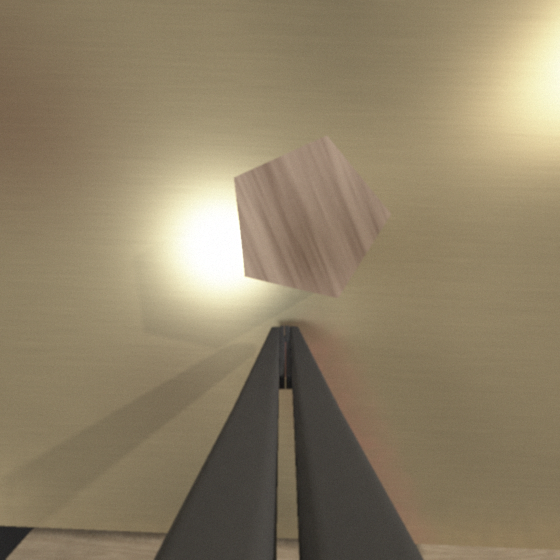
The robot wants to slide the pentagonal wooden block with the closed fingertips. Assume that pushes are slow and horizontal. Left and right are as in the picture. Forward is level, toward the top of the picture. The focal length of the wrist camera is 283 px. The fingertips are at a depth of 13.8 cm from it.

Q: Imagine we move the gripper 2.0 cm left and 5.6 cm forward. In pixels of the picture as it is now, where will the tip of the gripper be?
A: [242, 213]

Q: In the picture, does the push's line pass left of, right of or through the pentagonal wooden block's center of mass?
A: Left of it

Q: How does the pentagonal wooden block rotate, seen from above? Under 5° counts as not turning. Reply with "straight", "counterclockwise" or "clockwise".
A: clockwise
